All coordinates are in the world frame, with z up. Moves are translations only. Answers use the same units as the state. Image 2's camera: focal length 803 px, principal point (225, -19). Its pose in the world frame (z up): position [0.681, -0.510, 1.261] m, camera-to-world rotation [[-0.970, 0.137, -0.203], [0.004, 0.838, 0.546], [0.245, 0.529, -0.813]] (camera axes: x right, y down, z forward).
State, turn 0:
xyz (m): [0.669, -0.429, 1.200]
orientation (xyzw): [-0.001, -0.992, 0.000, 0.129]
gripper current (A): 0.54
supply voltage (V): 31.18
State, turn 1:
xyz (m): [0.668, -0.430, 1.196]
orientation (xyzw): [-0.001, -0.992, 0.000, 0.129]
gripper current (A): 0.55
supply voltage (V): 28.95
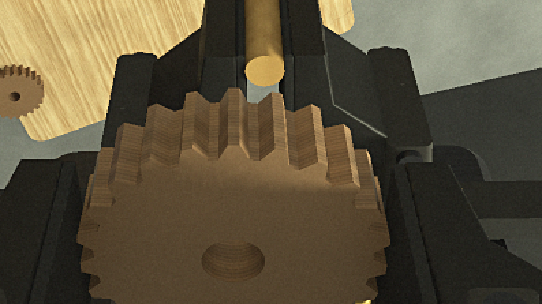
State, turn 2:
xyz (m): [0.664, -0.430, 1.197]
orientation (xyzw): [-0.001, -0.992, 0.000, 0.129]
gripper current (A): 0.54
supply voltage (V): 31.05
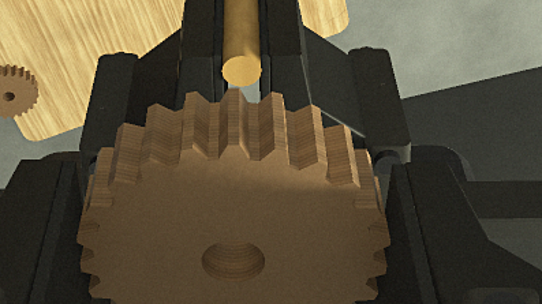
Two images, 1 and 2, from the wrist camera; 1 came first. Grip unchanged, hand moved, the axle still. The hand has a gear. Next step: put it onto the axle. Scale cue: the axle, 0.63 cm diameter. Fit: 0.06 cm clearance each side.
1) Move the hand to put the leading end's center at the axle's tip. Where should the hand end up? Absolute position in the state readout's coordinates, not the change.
[0.655, -0.427, 1.168]

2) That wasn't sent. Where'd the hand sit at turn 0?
[0.669, -0.429, 1.200]
